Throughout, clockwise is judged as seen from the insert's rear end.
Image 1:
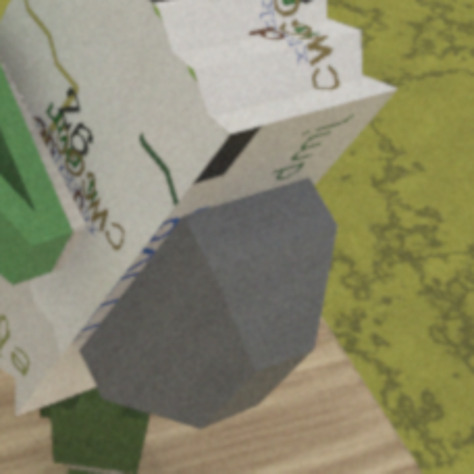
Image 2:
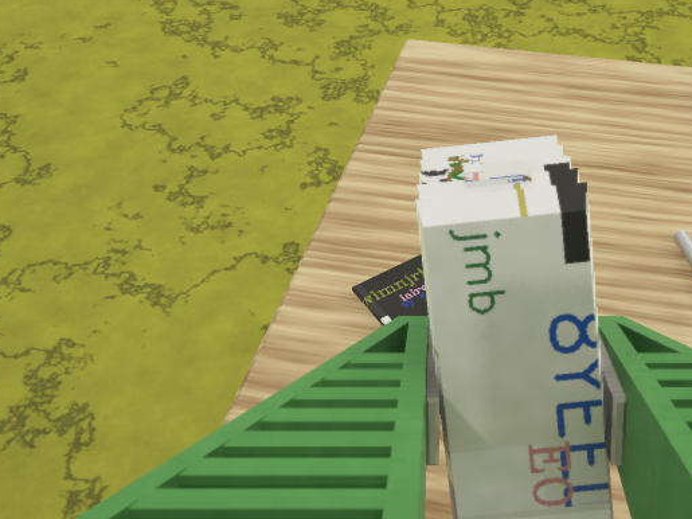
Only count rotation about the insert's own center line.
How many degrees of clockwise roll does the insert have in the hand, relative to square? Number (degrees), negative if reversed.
-6.2

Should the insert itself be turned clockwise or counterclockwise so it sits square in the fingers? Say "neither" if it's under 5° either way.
Clockwise
